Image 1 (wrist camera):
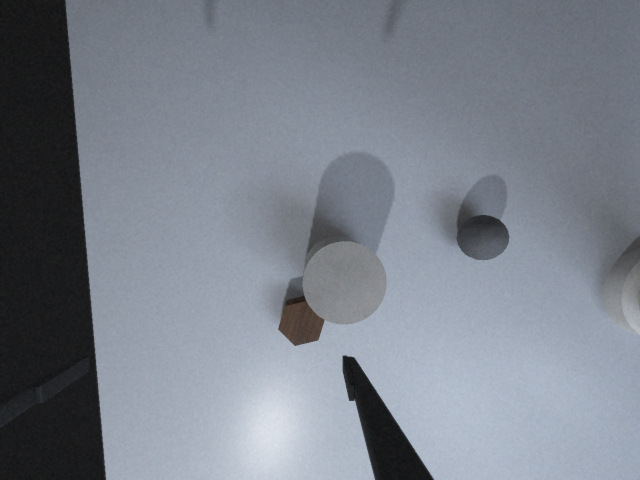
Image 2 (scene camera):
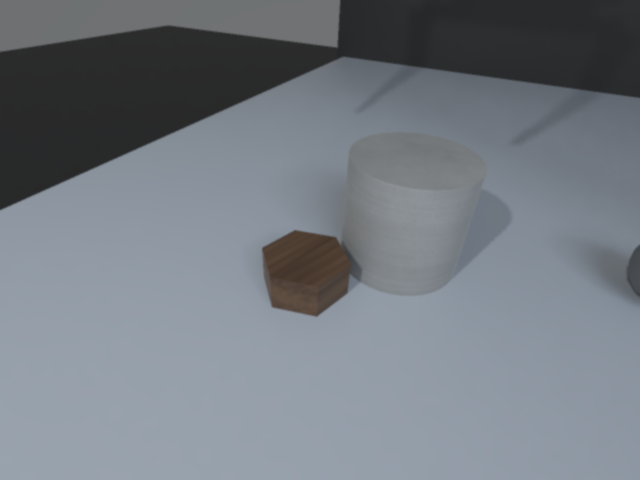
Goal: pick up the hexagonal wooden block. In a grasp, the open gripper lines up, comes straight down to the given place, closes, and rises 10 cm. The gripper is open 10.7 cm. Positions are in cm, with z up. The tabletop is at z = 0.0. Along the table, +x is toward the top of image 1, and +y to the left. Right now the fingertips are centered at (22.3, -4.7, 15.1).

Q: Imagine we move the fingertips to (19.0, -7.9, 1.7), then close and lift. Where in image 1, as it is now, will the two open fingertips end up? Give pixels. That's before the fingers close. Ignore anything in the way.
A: (243, 321) and (359, 321)

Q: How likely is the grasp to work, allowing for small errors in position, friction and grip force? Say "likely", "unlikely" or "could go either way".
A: could go either way
